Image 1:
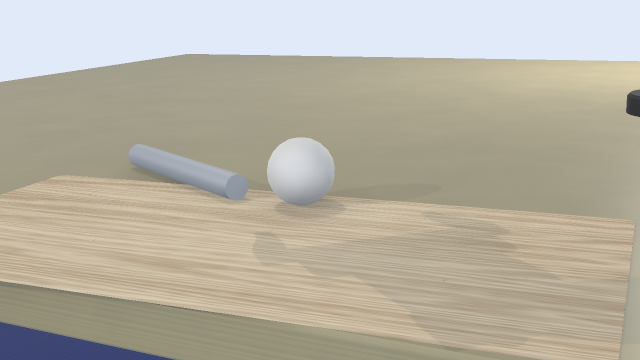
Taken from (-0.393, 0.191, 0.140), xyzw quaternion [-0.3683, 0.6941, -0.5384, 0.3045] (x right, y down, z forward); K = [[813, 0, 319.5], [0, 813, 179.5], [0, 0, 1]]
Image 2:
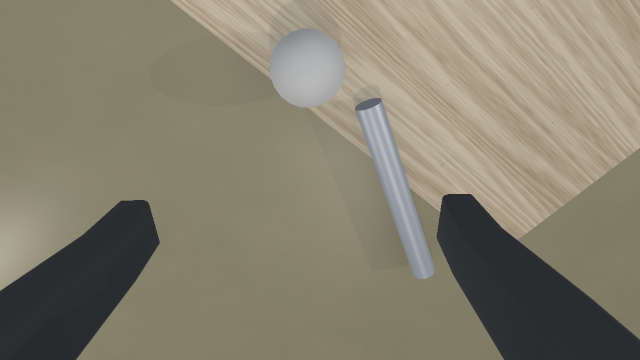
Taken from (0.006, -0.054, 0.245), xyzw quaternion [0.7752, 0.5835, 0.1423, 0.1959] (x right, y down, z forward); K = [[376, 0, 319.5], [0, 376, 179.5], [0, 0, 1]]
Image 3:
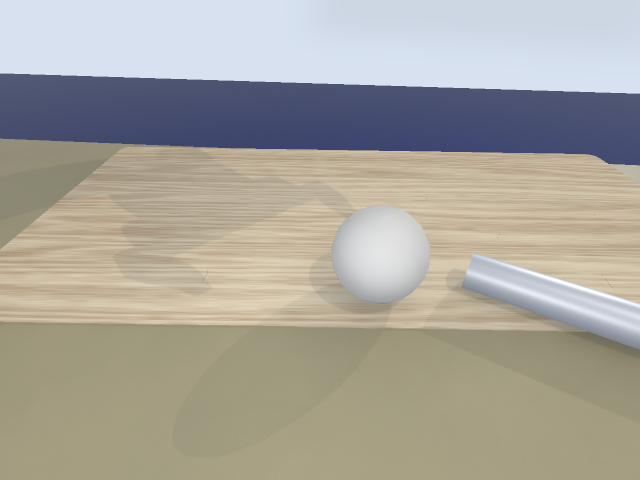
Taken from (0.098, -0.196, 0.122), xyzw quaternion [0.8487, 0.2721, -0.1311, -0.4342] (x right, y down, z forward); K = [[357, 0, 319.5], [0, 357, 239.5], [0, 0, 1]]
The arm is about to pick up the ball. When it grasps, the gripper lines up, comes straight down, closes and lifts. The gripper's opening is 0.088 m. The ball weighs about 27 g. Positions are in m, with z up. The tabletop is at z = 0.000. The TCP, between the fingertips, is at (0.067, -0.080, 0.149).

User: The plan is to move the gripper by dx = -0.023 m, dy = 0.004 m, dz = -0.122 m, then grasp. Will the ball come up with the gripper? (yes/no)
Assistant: yes

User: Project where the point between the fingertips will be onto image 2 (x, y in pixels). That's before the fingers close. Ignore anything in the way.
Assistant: (303, 65)

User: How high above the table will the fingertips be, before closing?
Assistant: 0.026 m

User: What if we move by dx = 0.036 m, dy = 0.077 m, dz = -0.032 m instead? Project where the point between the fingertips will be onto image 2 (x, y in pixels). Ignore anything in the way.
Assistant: (512, 203)

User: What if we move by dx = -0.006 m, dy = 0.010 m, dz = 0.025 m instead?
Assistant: (321, 252)

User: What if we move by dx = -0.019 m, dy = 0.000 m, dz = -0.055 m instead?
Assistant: (291, 108)

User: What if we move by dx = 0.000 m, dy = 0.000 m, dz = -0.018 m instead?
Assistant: (299, 191)

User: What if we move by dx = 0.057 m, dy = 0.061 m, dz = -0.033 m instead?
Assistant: (475, 251)

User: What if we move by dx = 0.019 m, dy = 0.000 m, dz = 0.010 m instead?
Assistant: (312, 287)

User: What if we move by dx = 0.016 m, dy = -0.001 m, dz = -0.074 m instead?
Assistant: (313, 162)

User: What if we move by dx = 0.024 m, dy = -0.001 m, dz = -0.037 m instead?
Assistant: (317, 216)
